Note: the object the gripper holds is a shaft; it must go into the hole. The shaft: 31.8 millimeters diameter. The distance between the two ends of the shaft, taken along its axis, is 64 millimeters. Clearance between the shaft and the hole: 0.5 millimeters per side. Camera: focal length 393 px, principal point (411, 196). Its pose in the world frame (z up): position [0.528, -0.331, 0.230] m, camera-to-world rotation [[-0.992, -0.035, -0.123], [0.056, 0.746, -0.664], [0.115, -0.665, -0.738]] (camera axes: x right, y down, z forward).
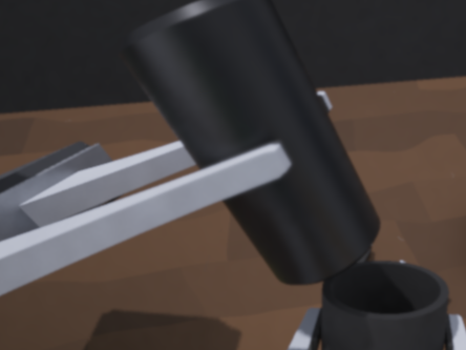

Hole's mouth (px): (386, 285)
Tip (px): (331, 248)
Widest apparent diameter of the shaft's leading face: 103 px
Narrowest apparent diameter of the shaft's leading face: 47 px
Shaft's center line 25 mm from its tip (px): (286, 172)
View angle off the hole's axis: 63.5°
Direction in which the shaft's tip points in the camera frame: [0.36, 0.82, 0.45]
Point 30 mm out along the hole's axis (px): (391, 187)
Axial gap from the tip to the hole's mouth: 12.7 mm
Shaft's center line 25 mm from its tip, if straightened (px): (332, 159)
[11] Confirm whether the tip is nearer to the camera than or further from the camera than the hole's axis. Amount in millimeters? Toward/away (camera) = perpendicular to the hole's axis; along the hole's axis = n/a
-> 3.3 mm nearer
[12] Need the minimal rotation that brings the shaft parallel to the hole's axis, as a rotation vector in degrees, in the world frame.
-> [12, -22, -15]
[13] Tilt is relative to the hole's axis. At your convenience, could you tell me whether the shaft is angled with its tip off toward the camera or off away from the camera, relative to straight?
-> Away
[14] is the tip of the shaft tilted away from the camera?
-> yes
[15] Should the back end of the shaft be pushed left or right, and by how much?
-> Right, 26.1°
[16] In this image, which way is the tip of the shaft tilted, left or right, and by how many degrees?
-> Right, 26.1 degrees
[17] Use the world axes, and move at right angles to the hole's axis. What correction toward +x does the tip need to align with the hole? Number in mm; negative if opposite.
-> -16.2
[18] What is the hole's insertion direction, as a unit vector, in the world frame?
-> [0.00, 0.56, -0.83]
